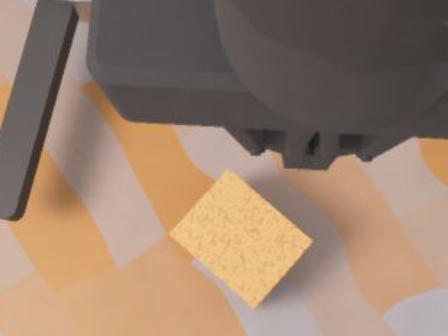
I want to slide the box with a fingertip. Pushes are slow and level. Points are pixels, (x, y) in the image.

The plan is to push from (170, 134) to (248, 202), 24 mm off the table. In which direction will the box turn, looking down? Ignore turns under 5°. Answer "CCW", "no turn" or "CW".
CW
